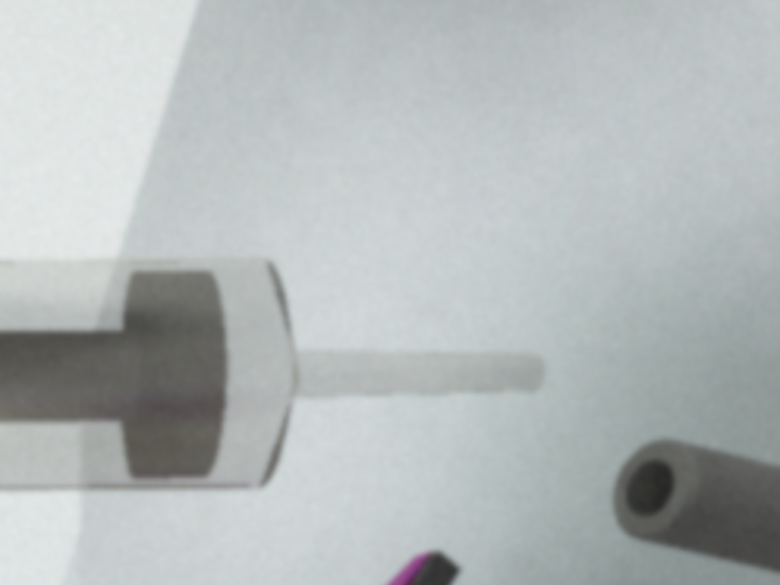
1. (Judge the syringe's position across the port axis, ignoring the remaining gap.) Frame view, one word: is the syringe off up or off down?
up
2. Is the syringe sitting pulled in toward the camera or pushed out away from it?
Pushed out away from the camera, 5.5 mm.
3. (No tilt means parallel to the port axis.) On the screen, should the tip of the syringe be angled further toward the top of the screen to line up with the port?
No
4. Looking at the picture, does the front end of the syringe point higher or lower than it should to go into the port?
higher
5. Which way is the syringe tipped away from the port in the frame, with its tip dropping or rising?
rising
